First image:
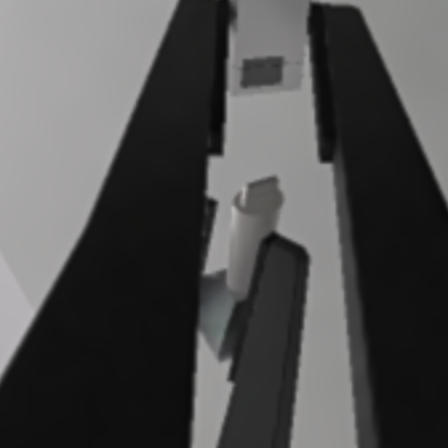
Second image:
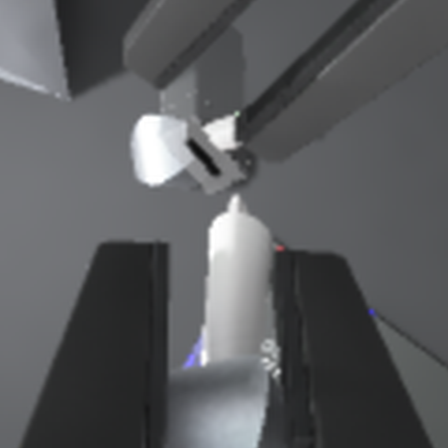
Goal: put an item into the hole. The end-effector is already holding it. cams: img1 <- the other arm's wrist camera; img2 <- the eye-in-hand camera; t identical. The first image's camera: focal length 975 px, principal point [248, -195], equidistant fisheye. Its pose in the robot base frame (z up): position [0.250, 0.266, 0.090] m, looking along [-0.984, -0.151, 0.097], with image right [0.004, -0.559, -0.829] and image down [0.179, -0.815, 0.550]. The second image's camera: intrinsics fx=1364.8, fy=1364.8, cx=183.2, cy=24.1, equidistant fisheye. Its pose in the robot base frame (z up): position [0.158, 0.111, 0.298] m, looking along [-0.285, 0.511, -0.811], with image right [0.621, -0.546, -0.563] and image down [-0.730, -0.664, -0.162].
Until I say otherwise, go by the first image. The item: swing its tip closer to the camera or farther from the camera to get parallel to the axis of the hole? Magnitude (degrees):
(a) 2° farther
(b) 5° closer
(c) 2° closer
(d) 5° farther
d
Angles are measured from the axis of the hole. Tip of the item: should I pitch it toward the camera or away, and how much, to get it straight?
Away, 5°
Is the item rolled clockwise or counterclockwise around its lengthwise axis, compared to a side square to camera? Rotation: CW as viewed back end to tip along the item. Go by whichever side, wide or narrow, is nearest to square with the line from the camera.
Clockwise
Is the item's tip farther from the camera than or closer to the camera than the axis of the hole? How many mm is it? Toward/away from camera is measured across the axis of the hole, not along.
Closer, 6.7 mm
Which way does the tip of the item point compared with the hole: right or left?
Right
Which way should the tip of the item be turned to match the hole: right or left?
Left
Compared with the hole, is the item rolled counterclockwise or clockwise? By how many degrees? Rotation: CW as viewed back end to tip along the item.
Clockwise, 13°
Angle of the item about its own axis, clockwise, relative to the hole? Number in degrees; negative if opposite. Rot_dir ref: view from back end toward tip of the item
13
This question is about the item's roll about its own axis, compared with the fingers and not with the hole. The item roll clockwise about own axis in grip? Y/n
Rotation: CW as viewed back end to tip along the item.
No
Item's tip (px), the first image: [262, 181]
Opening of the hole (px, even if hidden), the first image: [261, 83]
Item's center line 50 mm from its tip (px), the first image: [236, 332]
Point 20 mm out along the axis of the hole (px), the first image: [252, 166]
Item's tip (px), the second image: [244, 212]
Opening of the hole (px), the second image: [203, 158]
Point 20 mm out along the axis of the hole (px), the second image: [203, 248]
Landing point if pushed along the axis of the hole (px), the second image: [242, 134]
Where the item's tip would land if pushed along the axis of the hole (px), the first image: [270, 106]
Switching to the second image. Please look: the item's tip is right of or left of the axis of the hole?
Right
